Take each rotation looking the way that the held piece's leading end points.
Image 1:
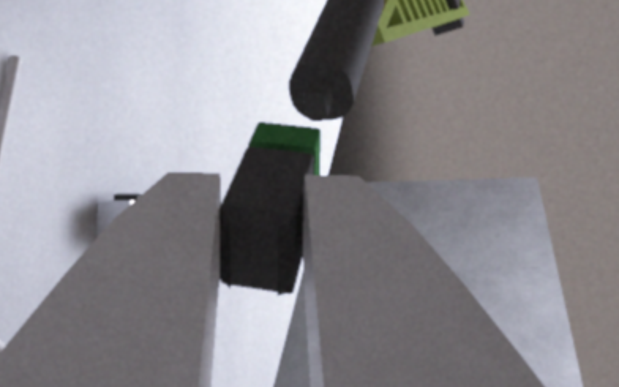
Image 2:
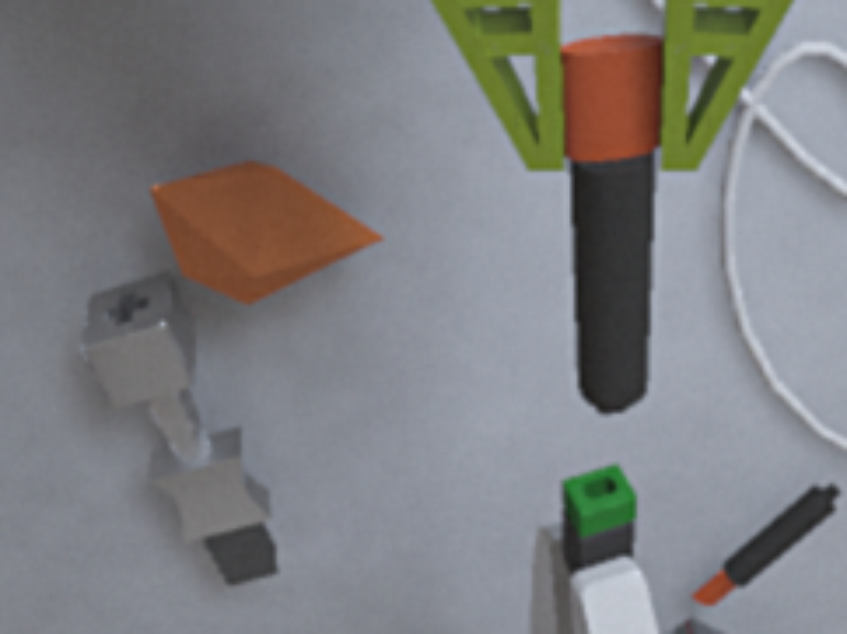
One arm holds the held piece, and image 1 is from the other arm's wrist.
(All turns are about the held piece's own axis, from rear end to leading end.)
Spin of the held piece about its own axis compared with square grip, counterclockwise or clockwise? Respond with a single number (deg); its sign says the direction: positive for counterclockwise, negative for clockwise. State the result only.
14
